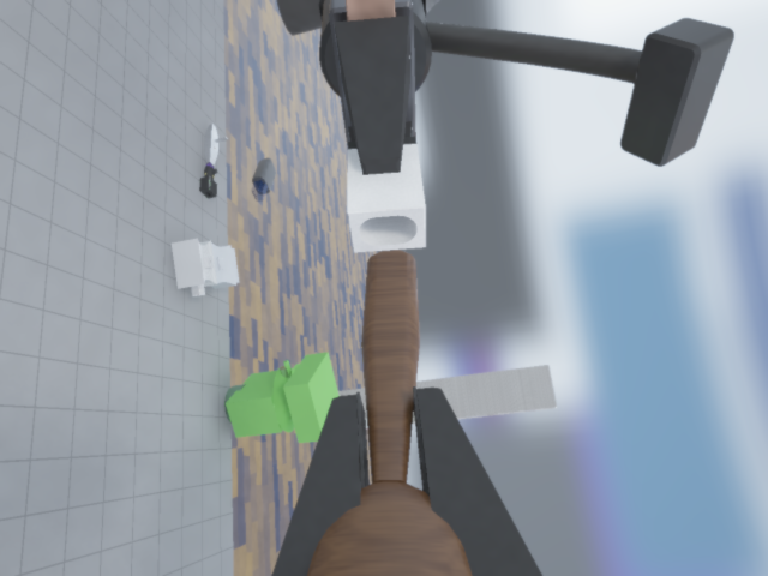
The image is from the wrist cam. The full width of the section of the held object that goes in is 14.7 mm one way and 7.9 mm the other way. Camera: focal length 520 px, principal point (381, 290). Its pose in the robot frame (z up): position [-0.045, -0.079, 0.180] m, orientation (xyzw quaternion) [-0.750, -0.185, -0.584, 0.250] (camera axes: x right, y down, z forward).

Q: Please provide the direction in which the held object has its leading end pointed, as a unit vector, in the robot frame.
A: [0.27, 0.96, -0.03]

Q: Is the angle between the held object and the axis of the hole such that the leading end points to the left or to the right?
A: right

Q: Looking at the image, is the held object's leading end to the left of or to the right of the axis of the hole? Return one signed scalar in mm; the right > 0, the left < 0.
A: 0.6

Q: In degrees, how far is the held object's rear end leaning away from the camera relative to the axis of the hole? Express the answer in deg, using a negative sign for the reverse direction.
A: -12

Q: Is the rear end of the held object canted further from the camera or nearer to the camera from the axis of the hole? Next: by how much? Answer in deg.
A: nearer, 12°

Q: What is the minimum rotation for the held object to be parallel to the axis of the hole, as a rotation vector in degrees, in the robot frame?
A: [0, 0, 12]

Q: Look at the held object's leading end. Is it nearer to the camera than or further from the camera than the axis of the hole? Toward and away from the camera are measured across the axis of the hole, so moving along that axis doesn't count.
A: nearer

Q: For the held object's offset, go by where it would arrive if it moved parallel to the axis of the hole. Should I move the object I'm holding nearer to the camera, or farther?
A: I should move it farther.

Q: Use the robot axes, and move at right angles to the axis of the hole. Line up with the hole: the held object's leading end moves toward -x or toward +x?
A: +x

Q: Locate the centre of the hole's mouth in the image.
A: (387, 231)

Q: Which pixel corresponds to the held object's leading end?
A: (391, 256)

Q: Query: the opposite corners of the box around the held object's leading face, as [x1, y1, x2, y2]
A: [377, 249, 405, 262]

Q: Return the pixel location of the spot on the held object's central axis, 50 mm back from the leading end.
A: (390, 376)

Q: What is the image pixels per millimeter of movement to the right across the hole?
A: 2.9

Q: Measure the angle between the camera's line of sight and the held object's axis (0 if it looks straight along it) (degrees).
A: 34°

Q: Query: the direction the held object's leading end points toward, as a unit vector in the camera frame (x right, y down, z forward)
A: [0.02, -0.61, 0.79]

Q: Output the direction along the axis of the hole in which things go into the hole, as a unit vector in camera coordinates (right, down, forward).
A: [-0.03, -0.76, 0.65]

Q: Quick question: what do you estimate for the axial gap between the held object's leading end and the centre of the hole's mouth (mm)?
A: 18.9 mm

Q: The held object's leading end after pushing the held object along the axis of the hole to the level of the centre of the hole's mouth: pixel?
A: (388, 215)
